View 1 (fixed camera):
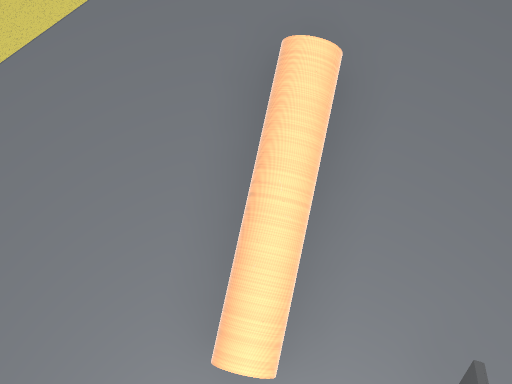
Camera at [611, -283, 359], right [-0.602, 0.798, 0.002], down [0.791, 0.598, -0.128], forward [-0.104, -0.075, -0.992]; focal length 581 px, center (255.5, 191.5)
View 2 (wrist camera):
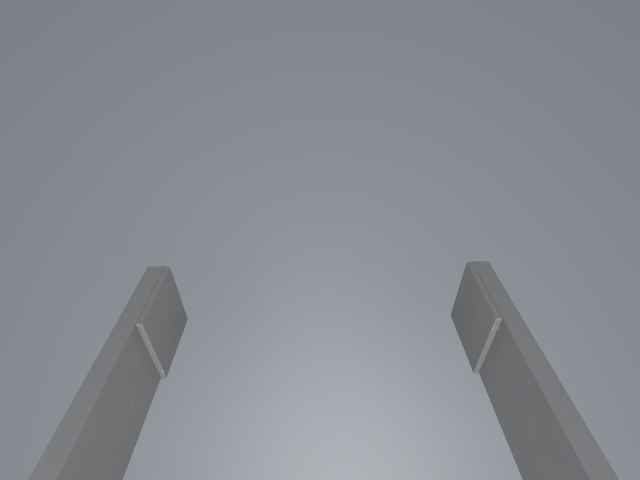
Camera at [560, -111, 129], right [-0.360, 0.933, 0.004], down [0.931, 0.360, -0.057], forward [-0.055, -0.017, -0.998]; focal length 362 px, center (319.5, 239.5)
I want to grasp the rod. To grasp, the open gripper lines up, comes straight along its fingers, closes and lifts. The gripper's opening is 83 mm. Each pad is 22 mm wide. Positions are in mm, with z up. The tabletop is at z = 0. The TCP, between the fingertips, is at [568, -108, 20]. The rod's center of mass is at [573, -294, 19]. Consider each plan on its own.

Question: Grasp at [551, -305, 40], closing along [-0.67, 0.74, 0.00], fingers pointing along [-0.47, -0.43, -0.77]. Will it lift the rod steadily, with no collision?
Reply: No

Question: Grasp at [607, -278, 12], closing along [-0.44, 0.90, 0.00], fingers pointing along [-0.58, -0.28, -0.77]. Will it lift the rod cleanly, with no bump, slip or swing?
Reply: Yes

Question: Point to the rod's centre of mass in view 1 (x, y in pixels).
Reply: [278, 203]
